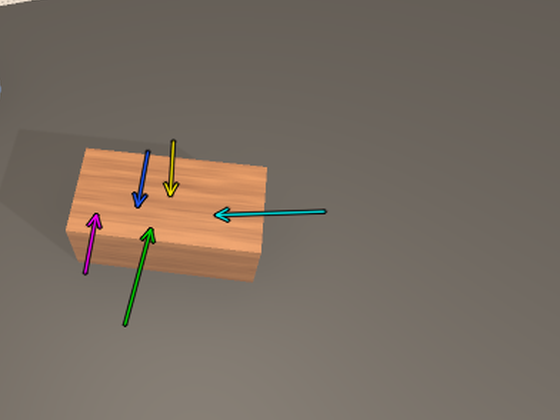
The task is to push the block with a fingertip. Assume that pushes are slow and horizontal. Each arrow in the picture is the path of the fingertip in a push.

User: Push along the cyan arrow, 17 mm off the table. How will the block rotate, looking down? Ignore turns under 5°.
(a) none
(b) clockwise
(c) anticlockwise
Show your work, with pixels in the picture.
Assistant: The push goes from (324, 211) to (216, 215).
In the picture, it goes mostly left.
The center of mass is at (170, 215).
The push's line passes through the center of mass.
Pushing left, through the center of mass, slides it with almost no turn.
Answer: a
